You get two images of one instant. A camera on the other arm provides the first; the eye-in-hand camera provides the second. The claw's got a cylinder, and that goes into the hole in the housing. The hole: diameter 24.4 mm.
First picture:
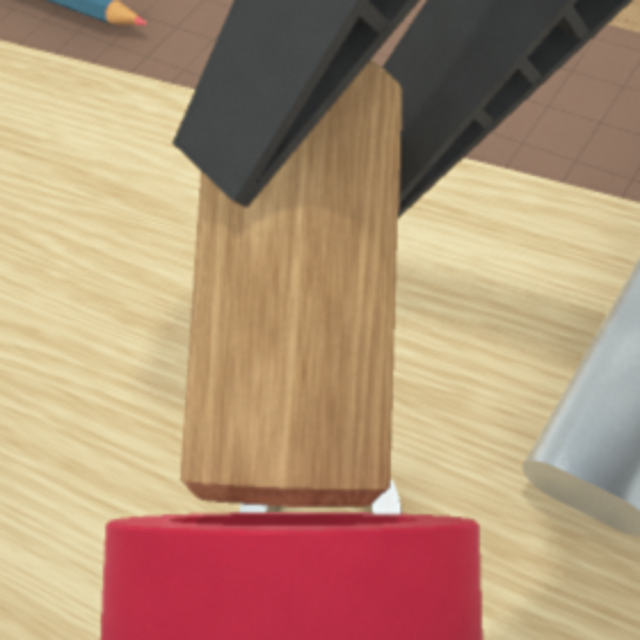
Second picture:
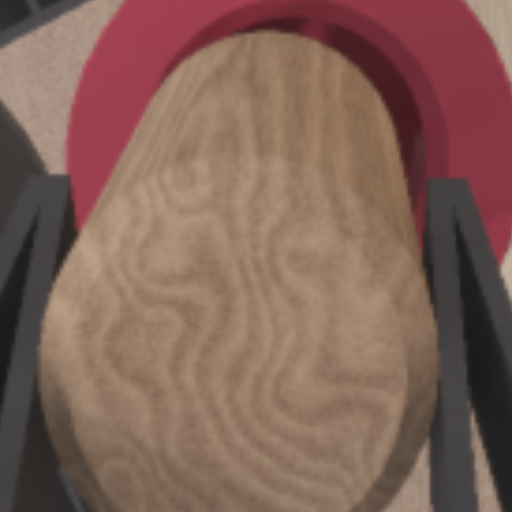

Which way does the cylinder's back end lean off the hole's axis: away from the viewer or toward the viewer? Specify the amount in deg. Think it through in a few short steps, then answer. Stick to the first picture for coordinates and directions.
If it were straight, the cylinder would be seen about 88° from end-on
It's seen about 87° from end-on
Its back end leans 88 - 87 = 1° toward the viewer, so its tip points away from the viewer
Answer: 1 deg toward
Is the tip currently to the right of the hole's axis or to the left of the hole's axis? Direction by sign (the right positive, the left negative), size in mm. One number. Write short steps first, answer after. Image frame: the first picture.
Tip at [284, 501], hole at [293, 519]
Gap along the axis ≈ 2.1 mm
Pushed straight in, it lands at [284, 520]
Its miss has a component of 9.3 px to the left
Scale that way ≈ 8.82 px/mm
Offset = 9.3 / 8.82 = 1.1 mm
Answer: -1.1
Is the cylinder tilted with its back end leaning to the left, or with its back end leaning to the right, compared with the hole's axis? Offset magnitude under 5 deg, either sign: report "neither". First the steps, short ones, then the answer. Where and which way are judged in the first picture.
Tip at [284, 501]
30 mm back along its center line: [297, 241]
If it were straight, that would be at [287, 242]
The difference has a component of 9.9 px to the right
At about 8.43 px/mm, that's 9.9 / 8.43 = 1.2 mm
Its back end leans asin(1.2 / 30) = 2° that way, so its tip points to the left
Answer: neither
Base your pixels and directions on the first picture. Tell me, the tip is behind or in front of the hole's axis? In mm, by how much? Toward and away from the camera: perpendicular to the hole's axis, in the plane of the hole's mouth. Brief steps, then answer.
Tip at [284, 501], hole at [293, 519]
Gap along the axis ≈ 2.1 mm
Pushed straight in, it lands at [284, 520]
Its miss has a component of 0.9 px toward the viewer
Scale that way ≈ 0.43 px/mm
Offset = 0.9 / 0.43 = 2.1 mm
Answer: 2.1 mm in front
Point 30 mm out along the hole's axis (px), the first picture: [295, 263]
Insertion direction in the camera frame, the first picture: [0.00, 0.98, -0.20]
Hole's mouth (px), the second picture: [294, 156]
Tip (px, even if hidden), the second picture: [267, 163]
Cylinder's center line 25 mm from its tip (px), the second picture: [255, 244]
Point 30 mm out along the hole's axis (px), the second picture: [288, 234]
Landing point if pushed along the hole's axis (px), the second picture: [267, 158]
